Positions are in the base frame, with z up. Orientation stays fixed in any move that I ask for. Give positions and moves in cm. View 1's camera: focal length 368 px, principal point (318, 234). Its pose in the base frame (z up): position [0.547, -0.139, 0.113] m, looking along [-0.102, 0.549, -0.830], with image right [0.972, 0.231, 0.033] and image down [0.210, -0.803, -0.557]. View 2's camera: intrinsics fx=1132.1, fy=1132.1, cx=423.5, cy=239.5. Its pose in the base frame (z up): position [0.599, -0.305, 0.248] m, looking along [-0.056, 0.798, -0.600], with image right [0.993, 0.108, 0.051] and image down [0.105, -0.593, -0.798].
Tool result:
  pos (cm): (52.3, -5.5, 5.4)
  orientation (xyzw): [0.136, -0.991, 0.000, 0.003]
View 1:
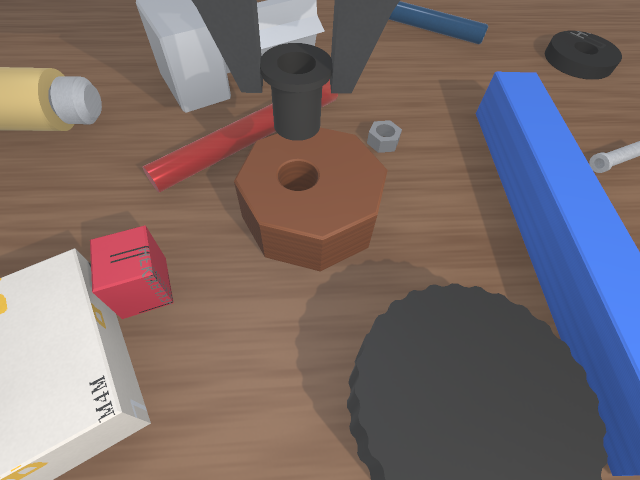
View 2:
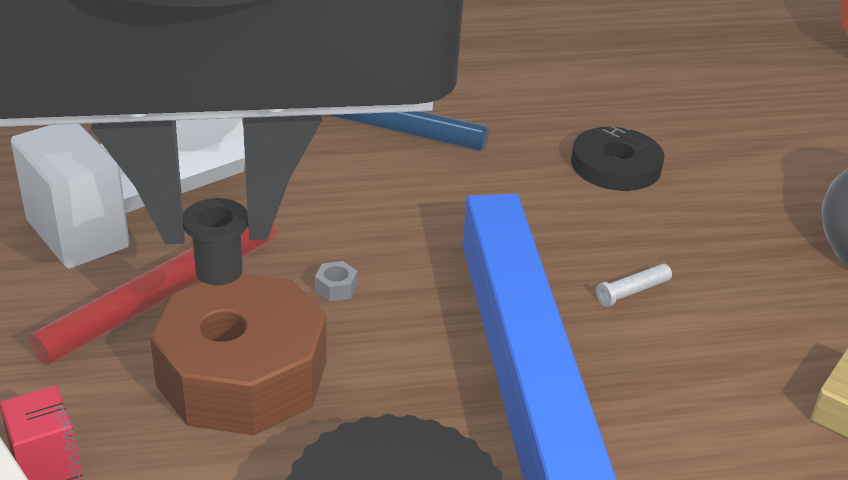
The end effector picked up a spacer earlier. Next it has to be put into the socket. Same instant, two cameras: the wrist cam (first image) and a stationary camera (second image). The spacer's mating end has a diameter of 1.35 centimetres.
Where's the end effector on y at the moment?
-5.5 cm
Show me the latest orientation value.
[0.136, -0.991, 0.000, 0.003]
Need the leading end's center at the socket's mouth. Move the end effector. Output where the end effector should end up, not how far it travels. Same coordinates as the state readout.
(52.3, -5.5, 3.3)
